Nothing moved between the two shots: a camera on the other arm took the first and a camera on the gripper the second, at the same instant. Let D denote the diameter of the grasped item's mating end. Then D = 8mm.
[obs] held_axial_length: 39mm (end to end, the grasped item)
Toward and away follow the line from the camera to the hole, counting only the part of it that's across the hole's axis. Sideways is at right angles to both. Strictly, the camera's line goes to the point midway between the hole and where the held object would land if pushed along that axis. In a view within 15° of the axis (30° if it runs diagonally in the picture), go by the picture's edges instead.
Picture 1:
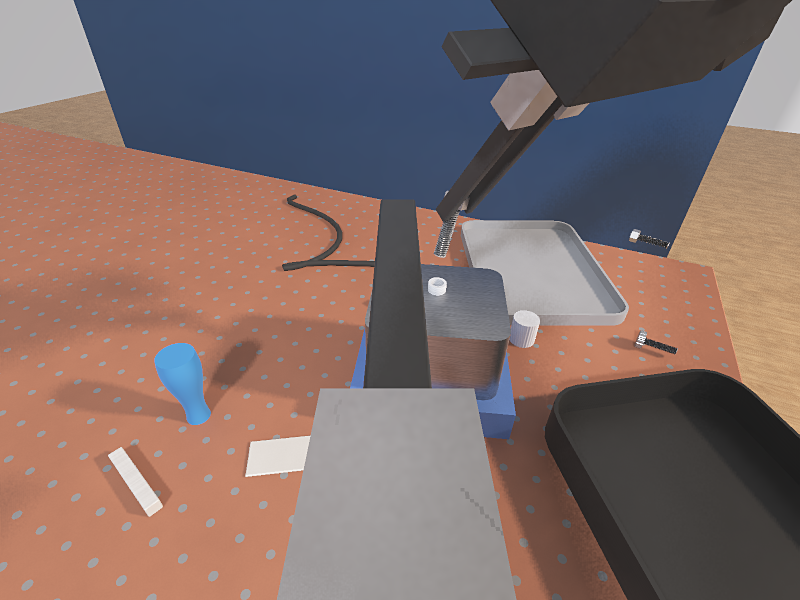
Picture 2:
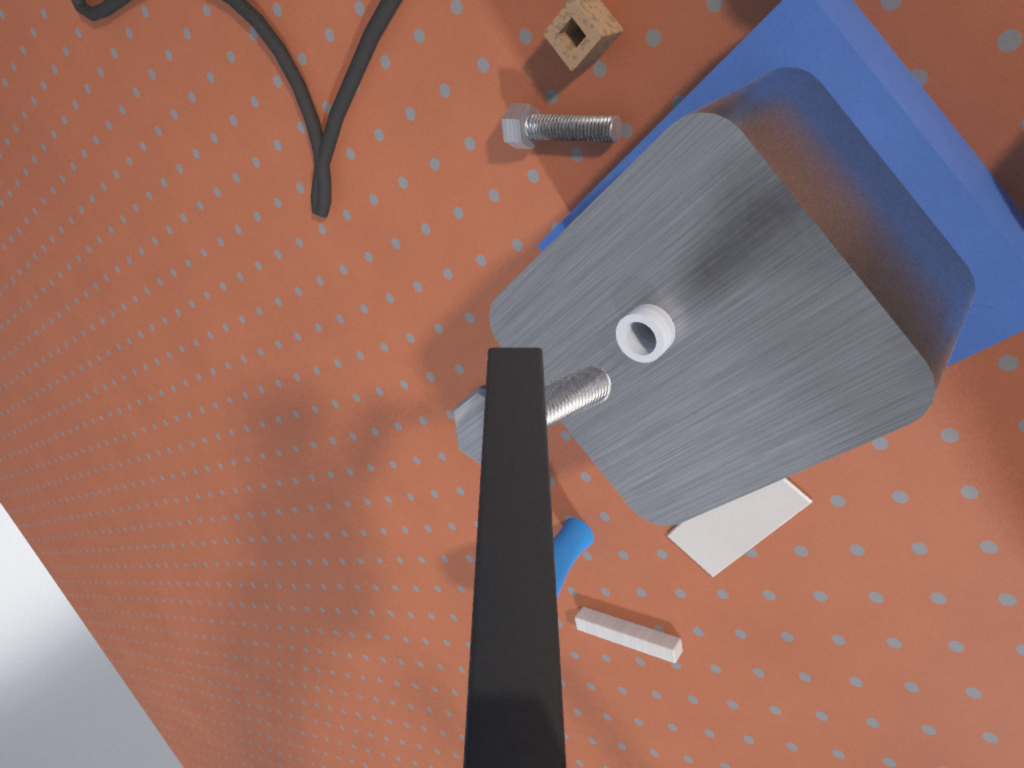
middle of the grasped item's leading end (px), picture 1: [439, 255]
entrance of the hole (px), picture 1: [437, 282]
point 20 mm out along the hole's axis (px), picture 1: [439, 256]
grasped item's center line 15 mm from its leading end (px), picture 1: [446, 232]
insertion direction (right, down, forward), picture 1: [-0.02, 0.80, 0.60]
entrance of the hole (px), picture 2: [639, 338]
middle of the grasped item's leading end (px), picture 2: [594, 384]
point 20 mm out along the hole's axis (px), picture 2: [595, 378]
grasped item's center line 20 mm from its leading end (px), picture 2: [543, 405]
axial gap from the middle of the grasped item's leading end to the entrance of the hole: 0.021 m
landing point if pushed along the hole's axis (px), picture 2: [640, 341]
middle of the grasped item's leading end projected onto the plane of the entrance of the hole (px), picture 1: [437, 283]
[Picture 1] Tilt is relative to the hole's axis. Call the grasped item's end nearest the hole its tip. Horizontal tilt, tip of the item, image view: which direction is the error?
Left
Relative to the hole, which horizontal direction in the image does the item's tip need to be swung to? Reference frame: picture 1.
Right
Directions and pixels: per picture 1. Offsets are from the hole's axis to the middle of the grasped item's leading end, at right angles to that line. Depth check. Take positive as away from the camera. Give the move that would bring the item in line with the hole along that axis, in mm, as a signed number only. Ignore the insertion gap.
+1
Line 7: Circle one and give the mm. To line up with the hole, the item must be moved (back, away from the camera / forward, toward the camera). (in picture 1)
Back, away from the camera, 1 mm
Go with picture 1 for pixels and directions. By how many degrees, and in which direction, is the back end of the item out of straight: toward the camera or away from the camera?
12°, away from the camera
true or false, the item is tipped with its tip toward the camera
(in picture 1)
true
